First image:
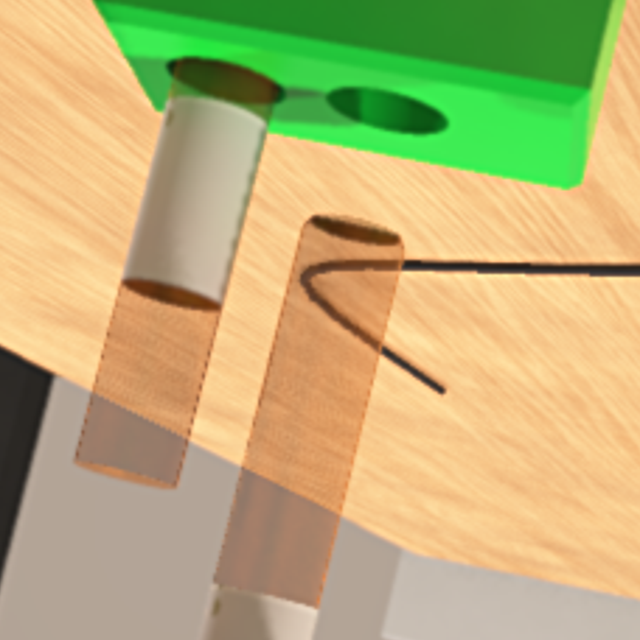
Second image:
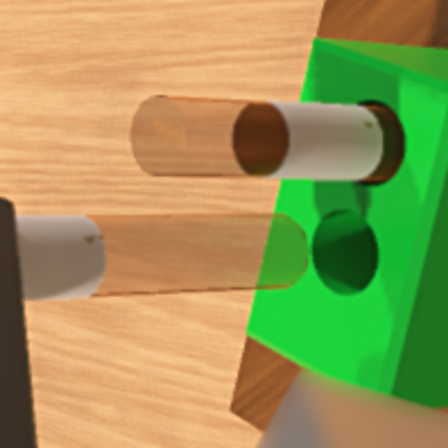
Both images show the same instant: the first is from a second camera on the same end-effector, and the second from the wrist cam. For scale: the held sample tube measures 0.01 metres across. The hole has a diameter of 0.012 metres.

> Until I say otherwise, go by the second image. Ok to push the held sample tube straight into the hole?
Yes. It's lined up and straight, so guide it straight in.

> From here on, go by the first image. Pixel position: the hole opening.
(387, 111)

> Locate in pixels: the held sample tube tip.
(355, 230)

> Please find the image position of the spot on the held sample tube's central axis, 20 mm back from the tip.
(305, 434)

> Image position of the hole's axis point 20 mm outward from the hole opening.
(336, 313)

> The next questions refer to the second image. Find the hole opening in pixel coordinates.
(344, 252)

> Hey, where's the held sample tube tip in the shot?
(283, 250)

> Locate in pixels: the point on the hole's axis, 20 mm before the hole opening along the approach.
(241, 254)

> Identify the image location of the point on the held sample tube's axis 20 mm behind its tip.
(174, 253)

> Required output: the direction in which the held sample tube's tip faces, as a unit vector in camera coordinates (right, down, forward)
[0.83, 0.07, 0.56]

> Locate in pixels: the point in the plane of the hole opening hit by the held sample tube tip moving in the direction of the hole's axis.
(342, 249)

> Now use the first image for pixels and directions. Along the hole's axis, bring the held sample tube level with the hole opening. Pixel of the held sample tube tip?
(384, 112)
